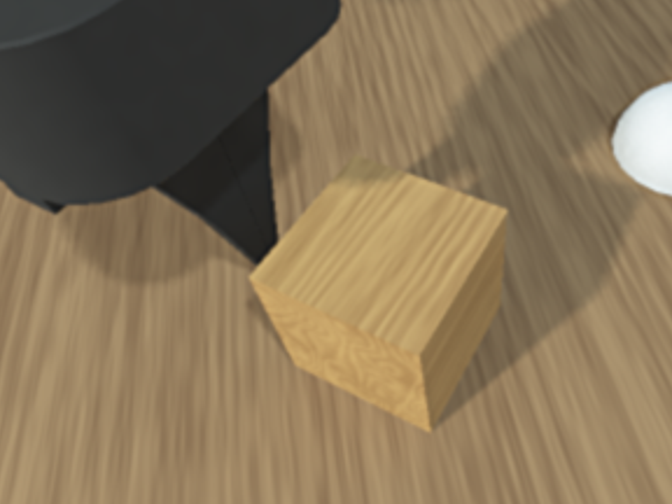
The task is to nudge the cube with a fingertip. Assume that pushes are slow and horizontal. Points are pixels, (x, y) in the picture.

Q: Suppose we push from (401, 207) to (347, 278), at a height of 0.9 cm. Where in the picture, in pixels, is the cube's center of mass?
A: (392, 293)

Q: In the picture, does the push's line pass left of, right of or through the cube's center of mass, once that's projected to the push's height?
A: Left of it

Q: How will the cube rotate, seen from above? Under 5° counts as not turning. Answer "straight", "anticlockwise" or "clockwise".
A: anticlockwise
